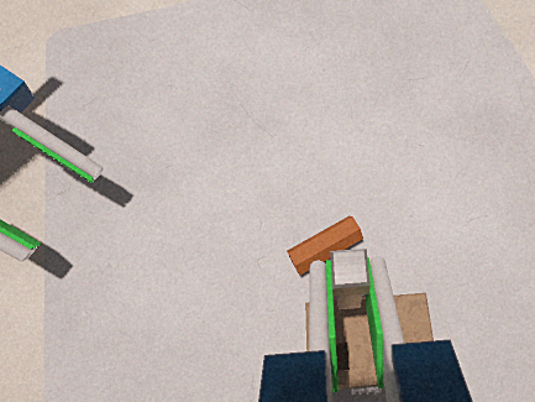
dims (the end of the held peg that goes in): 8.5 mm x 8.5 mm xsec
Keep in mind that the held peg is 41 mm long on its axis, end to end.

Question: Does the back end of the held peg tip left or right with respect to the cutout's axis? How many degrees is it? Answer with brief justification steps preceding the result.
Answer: Tip at (348, 297)
30 mm back along its center line: (349, 276)
If it were straight, that would be at (349, 279)
The difference has a component of 0.0 px left
At about 2.96 px/mm, that's 0.0 / 2.96 = 0.0 mm
Its back end leans asin(0.0 / 30) = 0° that way
So: 0 degrees

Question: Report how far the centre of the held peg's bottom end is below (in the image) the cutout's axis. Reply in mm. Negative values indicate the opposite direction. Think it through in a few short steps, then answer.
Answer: Tip at (348, 297), cutout at (336, 356)
Gap along the axis ≈ 12.4 mm
Pushed straight in, it lands at (348, 303)
Its miss has a component of 53.3 px toward the top of the picture
Scale that way ≈ 2.66 px/mm
Offset = 53.3 / 2.66 = 20.0 mm
So: -20.0

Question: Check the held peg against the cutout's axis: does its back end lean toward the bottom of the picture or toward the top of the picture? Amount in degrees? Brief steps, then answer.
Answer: Tip at (348, 297)
30 mm back along its center line: (349, 276)
If it were straight, that would be at (349, 279)
The difference has a component of 2.3 px toward the top of the picture
At about 3.02 px/mm, that's 2.3 / 3.02 = 0.8 mm
Its back end leans asin(0.8 / 30) = 2° that way, so its tip points toward the bottom of the picture
So: 2 degrees up

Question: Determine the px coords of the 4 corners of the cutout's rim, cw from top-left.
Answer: (323, 344), (347, 342), (349, 369), (324, 371)

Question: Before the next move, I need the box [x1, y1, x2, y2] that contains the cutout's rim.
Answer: [323, 342, 349, 371]

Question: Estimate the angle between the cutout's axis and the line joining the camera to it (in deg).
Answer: 5

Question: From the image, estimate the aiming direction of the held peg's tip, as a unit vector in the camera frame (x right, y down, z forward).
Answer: [-0.01, 0.53, 0.85]

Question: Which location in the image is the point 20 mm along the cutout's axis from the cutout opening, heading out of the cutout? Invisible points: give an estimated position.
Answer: (335, 351)

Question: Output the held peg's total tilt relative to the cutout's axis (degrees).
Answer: 1
